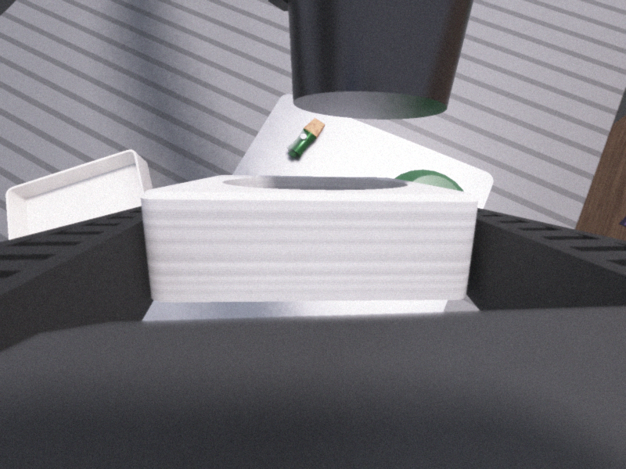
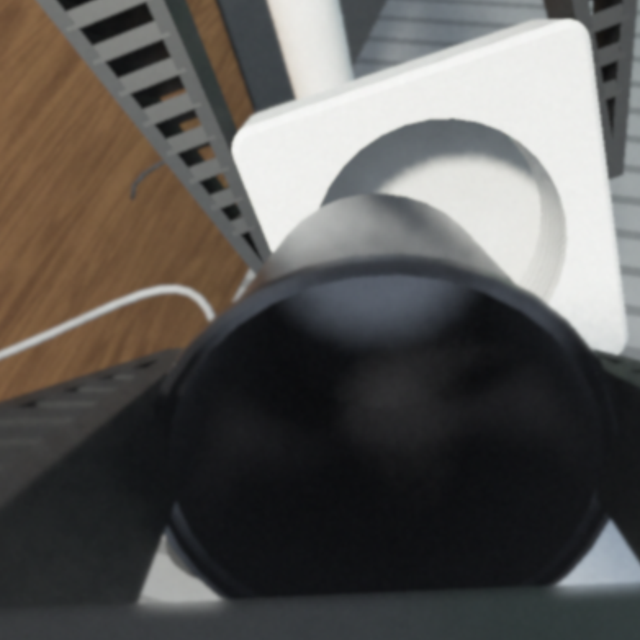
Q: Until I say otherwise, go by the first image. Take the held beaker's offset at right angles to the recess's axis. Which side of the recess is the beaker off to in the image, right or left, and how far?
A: Right, 16.5 mm

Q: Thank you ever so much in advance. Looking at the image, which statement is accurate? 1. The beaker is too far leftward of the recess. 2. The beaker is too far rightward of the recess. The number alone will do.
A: 2

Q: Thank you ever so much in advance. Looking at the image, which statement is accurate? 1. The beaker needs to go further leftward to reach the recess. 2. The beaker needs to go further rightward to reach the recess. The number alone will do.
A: 1

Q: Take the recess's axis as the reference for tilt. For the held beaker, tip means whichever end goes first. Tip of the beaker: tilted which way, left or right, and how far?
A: 2.6° to the left

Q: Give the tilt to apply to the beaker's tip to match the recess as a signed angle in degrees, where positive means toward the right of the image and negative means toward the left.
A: +2.6°

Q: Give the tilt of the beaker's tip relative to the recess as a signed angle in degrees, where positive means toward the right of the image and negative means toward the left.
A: -2.6°
